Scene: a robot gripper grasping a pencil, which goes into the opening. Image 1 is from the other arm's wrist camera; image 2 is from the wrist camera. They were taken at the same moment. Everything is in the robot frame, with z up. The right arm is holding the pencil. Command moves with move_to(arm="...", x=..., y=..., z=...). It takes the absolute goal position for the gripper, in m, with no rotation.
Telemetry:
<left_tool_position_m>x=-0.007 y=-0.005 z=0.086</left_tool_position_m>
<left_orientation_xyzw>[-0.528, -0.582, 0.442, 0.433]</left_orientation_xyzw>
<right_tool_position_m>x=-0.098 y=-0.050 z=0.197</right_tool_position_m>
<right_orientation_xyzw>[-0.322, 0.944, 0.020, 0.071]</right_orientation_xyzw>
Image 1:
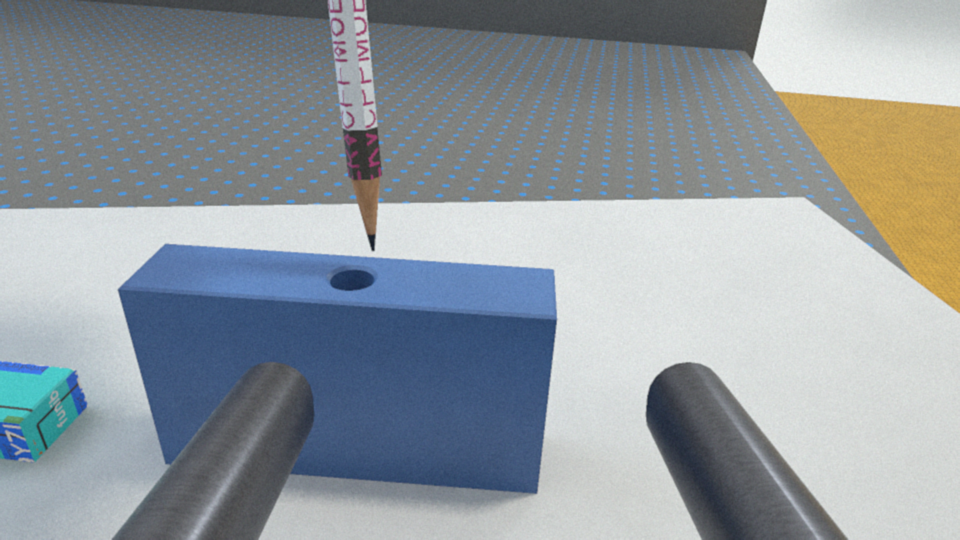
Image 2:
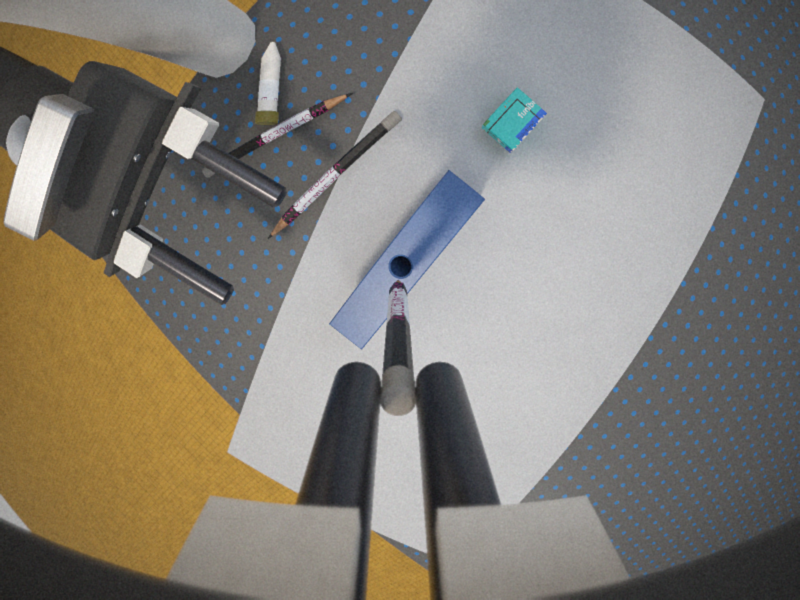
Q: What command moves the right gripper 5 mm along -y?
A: move_to(arm="right", x=-0.098, y=-0.055, z=0.197)
